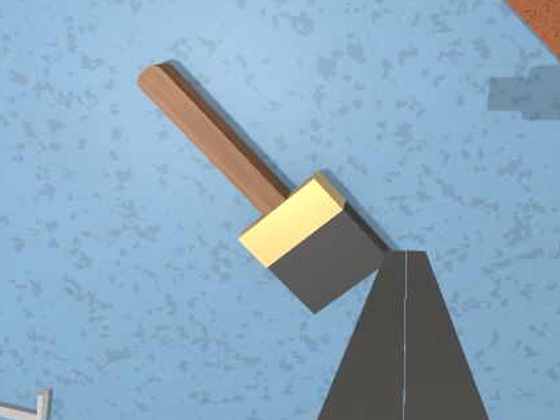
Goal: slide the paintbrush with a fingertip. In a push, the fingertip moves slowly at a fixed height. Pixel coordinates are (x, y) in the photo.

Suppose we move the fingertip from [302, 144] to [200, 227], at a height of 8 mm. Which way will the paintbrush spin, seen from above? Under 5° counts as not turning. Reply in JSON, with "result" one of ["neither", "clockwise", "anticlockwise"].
{"result": "anticlockwise"}
